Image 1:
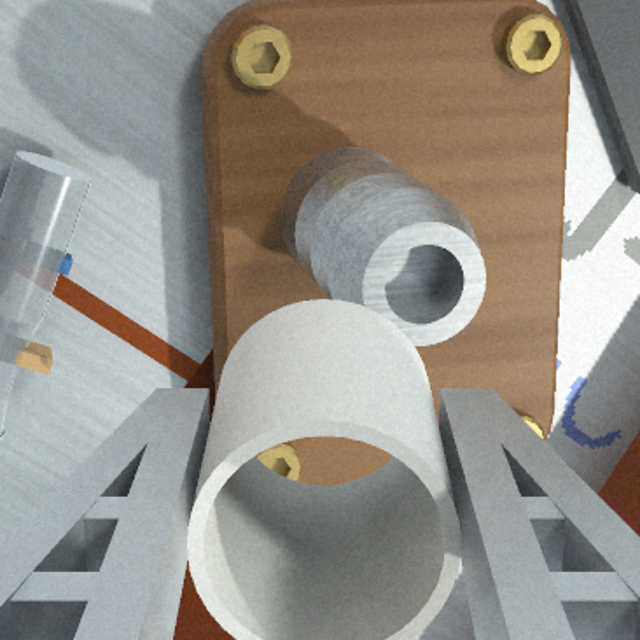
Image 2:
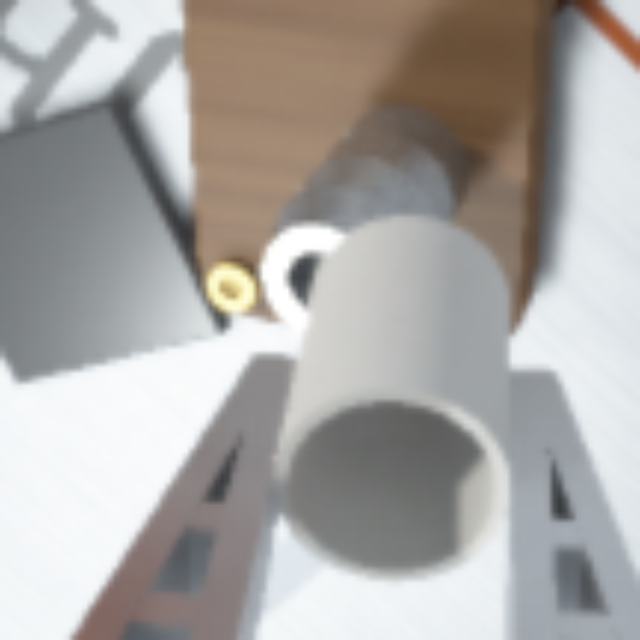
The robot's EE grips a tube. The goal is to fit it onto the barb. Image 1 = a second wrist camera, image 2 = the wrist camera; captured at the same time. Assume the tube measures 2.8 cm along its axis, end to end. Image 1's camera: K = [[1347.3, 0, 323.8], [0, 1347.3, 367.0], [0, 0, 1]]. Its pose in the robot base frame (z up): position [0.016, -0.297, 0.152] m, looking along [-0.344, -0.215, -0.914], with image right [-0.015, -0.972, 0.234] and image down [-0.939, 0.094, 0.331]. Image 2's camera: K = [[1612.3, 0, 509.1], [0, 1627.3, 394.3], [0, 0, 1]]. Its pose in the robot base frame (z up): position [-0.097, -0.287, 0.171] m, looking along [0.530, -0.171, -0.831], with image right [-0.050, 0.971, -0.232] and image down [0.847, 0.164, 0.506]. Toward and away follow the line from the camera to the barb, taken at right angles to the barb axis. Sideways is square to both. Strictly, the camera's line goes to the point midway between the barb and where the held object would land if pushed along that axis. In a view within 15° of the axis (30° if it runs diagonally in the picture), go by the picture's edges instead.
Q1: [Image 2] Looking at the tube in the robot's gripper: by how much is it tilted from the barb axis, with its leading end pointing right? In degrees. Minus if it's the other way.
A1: -12
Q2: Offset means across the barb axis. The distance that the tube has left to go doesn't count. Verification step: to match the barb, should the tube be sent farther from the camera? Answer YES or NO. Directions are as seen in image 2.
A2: YES
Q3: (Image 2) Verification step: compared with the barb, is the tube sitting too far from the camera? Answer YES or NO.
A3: NO
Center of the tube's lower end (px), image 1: (324, 399)
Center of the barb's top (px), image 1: (424, 284)
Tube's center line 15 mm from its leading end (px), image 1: (324, 469)
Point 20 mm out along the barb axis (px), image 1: (500, 353)
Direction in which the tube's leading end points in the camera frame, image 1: [0.00, -0.33, 0.95]
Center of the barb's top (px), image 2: (321, 283)
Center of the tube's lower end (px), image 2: (410, 303)
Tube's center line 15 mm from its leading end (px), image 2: (401, 395)
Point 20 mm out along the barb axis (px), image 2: (247, 385)
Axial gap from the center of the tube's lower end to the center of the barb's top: 11 mm
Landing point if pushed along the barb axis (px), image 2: (444, 249)
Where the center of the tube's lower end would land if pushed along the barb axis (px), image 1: (295, 356)
